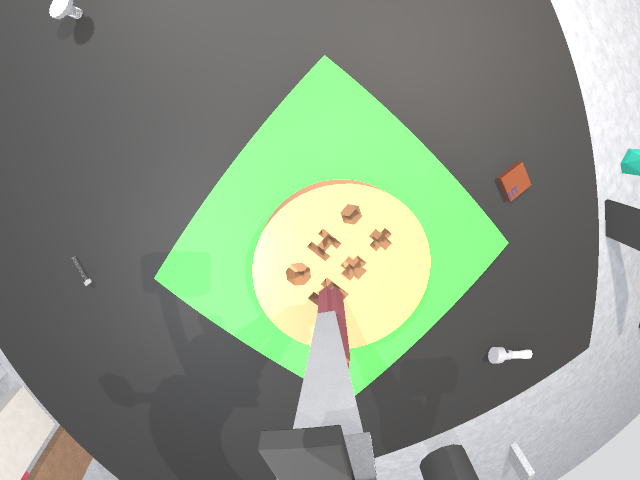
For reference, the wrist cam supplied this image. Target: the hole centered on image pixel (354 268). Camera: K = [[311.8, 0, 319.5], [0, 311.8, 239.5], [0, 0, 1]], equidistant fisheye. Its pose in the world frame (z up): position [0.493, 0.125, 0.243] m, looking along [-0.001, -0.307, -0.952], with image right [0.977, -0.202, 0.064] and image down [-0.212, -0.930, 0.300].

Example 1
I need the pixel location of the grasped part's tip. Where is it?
x=330, y=296
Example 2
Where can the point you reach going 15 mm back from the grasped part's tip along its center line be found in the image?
x=330, y=308
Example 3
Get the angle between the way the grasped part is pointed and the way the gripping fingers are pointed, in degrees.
0°
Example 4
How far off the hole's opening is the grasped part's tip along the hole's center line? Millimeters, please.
3.1 mm
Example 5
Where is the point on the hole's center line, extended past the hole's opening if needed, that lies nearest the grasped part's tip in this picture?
x=354, y=270
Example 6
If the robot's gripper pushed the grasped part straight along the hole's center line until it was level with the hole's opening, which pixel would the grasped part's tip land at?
x=329, y=294
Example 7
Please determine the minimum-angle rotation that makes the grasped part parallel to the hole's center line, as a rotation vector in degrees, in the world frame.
[-3, 4, 0]
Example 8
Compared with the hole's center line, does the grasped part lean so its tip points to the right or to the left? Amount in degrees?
right, 5°
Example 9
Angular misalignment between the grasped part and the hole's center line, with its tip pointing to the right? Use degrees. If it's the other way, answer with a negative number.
5
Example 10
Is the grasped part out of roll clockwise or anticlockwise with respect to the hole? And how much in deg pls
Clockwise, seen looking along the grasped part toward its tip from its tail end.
clockwise, 8°
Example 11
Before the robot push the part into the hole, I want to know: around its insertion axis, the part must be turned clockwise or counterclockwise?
Counterclockwise
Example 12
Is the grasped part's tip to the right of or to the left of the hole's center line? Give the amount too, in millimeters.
left, 21.0 mm
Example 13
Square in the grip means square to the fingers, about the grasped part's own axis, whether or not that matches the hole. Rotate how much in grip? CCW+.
-32°
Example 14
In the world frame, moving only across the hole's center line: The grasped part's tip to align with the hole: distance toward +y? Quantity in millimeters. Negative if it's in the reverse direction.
15.0
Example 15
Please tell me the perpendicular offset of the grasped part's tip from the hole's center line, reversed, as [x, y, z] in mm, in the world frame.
[19.8, 15.0, 0.0]
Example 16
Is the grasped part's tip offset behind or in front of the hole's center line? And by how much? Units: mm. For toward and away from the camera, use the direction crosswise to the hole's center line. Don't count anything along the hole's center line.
behind, 13.2 mm
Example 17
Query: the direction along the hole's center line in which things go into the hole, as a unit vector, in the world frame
[0.00, 0.00, -1.00]
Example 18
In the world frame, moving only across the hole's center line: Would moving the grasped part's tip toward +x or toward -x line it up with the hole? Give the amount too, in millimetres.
+x, 19.8 mm
